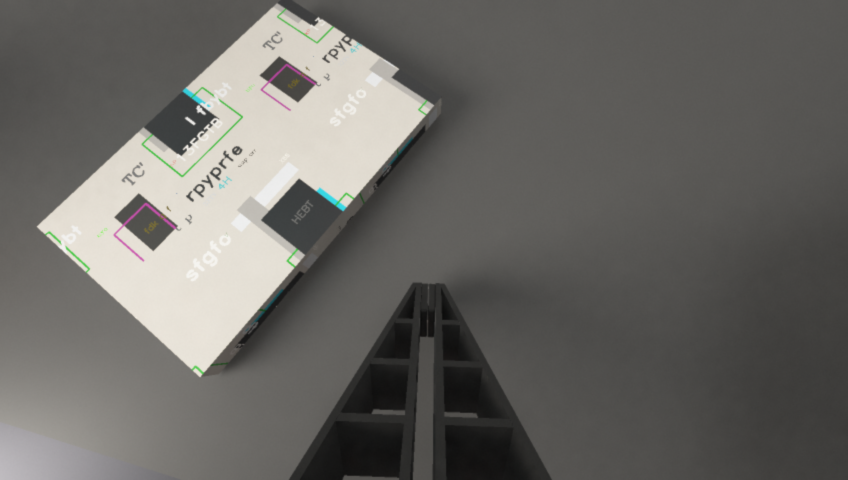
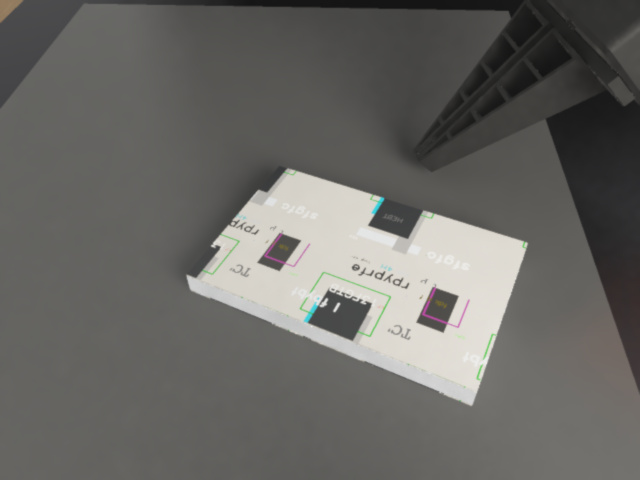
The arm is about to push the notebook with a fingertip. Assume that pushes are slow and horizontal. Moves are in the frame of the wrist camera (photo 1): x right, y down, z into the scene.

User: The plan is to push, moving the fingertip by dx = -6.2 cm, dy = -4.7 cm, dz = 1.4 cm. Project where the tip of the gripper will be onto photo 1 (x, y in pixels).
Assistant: [270, 170]

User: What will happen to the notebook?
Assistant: It slides along with almost no turn.

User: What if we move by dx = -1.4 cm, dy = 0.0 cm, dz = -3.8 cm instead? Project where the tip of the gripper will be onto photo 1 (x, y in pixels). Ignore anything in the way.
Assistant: [375, 318]
